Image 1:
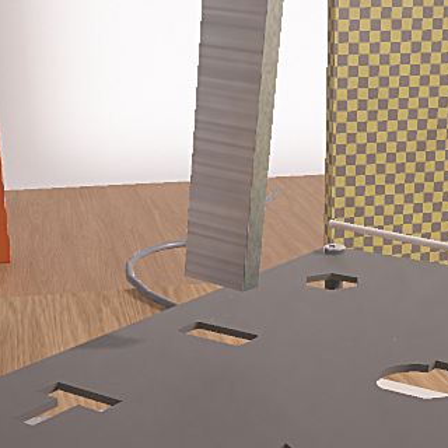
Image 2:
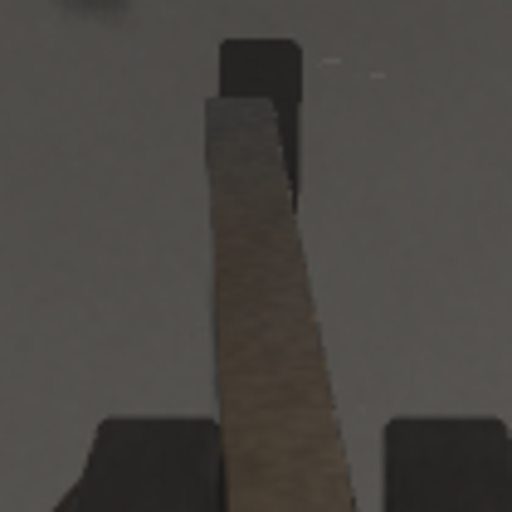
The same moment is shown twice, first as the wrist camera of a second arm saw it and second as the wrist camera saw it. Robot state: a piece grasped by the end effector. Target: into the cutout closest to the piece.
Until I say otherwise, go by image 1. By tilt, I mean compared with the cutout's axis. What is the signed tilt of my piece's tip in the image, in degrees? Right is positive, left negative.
-6°
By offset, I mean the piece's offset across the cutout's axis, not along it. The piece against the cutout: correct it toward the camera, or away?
away
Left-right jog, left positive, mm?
1 mm
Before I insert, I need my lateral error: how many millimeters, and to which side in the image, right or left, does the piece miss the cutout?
1 mm, right
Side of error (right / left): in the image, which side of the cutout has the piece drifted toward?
Right
